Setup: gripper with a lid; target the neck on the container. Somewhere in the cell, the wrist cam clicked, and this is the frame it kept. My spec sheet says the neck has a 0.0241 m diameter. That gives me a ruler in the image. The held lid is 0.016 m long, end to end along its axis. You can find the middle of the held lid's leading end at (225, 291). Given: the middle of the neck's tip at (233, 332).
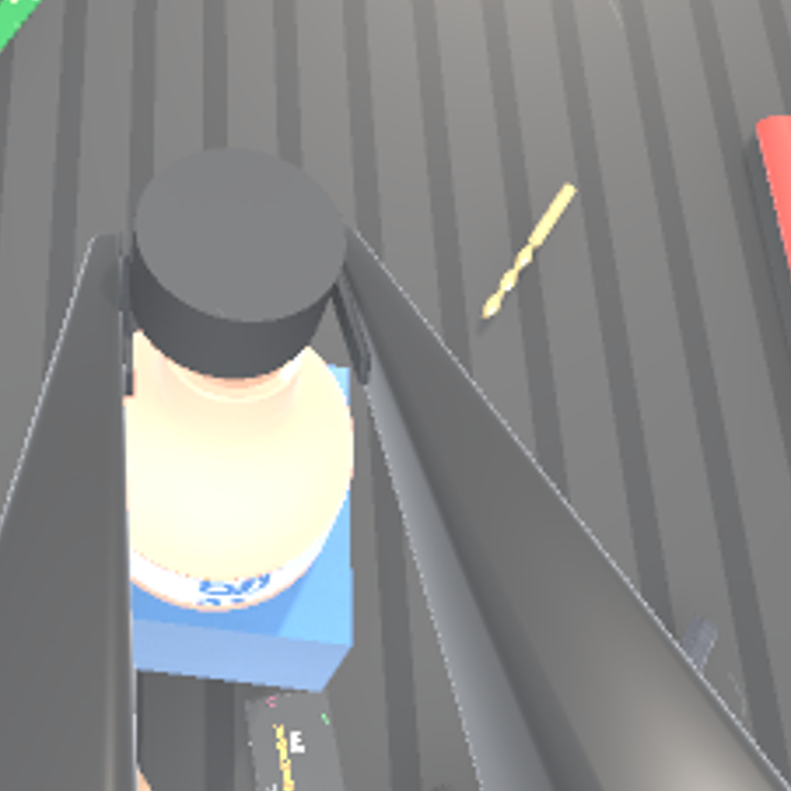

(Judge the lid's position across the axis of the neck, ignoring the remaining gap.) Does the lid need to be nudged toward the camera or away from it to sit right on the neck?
Away from it
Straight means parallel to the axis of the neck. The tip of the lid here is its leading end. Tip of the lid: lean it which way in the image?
Right
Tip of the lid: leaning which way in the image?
Left
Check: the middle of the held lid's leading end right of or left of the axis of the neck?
left
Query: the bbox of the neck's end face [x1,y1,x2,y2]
[162, 273, 304, 398]
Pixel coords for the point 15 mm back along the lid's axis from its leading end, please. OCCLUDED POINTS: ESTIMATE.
(240, 232)
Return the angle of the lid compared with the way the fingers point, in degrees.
71.0 degrees
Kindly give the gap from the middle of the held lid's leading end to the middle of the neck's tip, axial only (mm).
15.7 mm
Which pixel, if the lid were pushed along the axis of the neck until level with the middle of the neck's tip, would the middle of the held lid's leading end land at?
(217, 344)
